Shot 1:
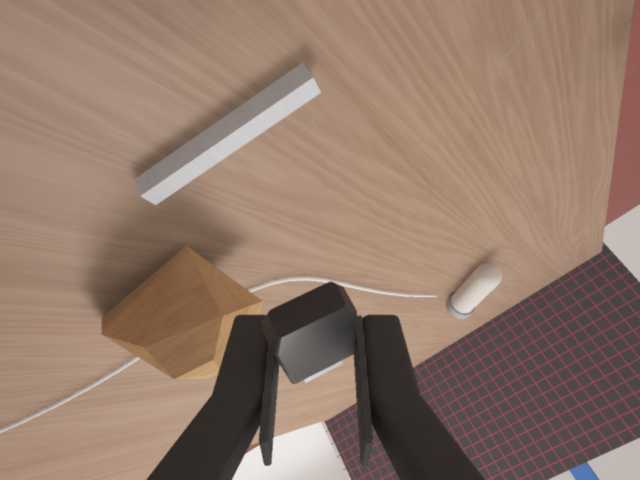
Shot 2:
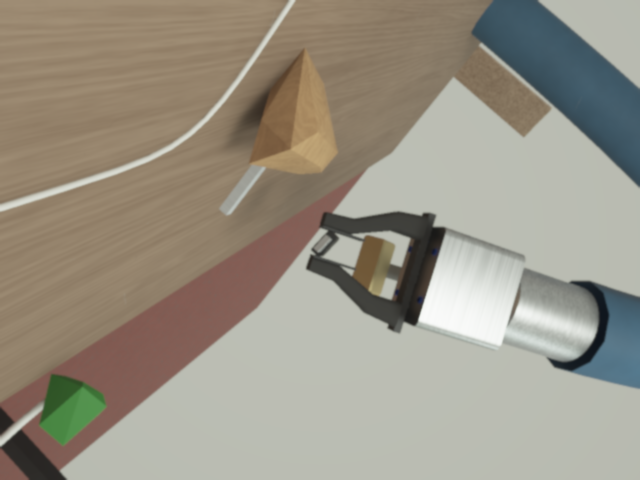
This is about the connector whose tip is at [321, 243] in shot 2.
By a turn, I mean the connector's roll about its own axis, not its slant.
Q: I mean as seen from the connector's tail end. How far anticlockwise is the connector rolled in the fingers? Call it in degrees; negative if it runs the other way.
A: +26

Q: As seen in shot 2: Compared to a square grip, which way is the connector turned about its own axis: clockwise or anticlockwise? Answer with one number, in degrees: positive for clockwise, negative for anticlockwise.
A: +26

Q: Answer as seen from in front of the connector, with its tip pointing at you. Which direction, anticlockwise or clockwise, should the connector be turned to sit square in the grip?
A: Anticlockwise

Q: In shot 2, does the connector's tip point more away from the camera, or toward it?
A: Toward
